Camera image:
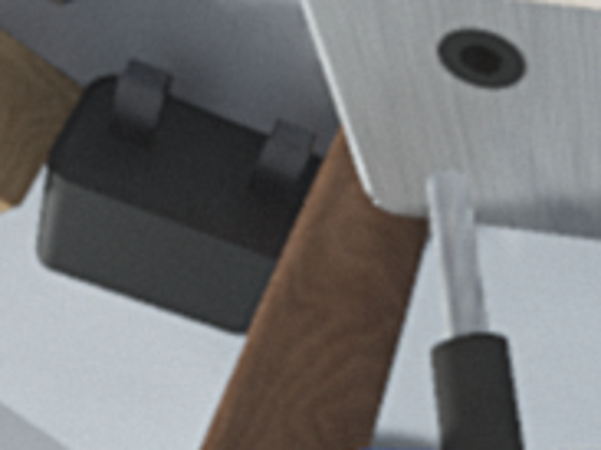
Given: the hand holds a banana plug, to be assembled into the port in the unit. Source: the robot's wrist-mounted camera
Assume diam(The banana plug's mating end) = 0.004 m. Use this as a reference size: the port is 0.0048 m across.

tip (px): (446, 174)
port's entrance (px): (481, 59)
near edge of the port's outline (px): (486, 45)
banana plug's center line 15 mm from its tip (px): (465, 316)
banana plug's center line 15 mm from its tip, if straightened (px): (404, 308)
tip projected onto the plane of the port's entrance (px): (482, 61)
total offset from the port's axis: 0.4 mm
